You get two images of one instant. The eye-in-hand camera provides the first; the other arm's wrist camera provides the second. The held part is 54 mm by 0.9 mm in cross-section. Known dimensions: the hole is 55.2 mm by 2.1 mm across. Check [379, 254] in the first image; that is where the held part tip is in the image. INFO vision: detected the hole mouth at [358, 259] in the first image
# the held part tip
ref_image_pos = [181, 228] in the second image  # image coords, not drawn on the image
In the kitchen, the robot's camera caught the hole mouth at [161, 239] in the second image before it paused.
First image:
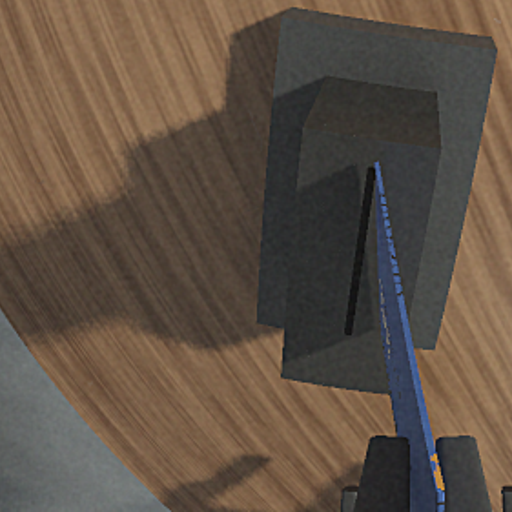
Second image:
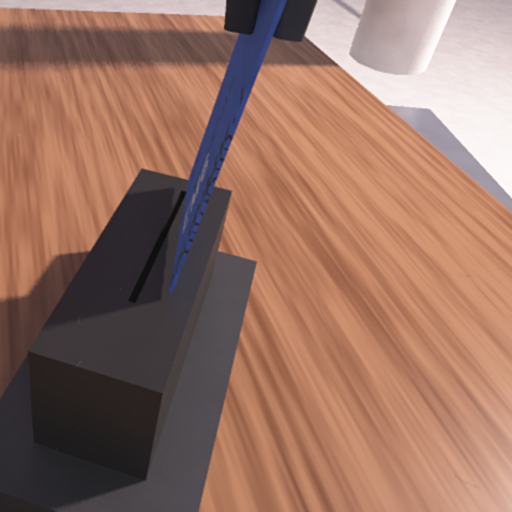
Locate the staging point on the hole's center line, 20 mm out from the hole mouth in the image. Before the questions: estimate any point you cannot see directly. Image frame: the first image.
[351, 308]
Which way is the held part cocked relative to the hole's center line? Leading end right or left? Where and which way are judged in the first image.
Left
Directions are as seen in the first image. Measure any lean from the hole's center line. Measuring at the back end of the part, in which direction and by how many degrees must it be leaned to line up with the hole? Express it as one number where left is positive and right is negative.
+8°
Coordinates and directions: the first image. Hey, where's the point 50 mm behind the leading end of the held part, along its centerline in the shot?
[404, 407]
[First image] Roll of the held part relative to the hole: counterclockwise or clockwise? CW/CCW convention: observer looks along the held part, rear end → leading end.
Counterclockwise
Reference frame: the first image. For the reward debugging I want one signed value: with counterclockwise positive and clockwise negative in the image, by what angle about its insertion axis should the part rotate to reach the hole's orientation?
-8°
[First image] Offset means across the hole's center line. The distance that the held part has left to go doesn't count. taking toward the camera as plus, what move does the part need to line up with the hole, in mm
-4 mm
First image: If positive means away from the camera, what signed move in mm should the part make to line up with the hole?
+4 mm
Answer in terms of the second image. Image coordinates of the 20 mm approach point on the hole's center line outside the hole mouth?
[169, 181]
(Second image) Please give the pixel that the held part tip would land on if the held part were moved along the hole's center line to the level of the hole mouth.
[180, 235]
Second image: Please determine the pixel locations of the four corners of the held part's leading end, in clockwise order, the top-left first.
[188, 179], [191, 180], [172, 290], [169, 289]
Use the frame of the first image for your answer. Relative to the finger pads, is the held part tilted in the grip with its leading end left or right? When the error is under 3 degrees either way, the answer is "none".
Left
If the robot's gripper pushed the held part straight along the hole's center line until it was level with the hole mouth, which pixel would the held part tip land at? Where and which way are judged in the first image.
[380, 248]
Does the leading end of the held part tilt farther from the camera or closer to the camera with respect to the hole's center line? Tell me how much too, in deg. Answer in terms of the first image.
Closer, 1 degree
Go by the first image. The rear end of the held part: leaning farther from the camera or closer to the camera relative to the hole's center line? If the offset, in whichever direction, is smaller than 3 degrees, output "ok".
ok
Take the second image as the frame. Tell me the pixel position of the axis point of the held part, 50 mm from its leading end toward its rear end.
[239, 69]
